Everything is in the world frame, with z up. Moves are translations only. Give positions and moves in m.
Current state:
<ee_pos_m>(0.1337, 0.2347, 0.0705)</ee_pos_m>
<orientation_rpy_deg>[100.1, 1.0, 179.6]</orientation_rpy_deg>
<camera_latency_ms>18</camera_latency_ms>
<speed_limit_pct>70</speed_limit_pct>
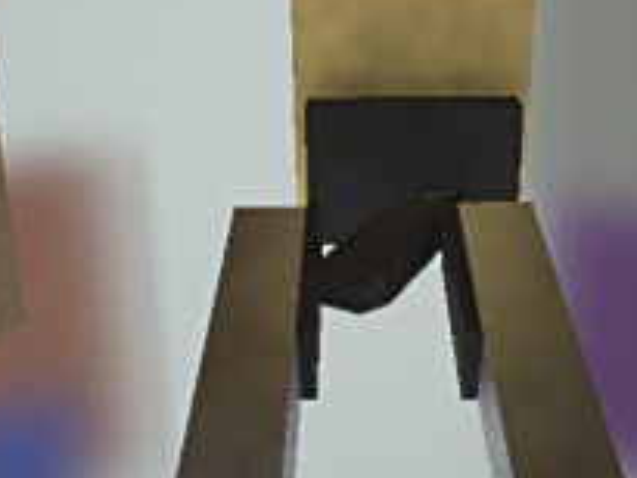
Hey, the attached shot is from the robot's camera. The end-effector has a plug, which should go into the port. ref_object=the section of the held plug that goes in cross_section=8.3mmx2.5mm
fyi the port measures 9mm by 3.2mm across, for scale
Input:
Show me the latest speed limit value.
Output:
70%
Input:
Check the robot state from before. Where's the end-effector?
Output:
(0.1337, 0.2347, 0.0705)
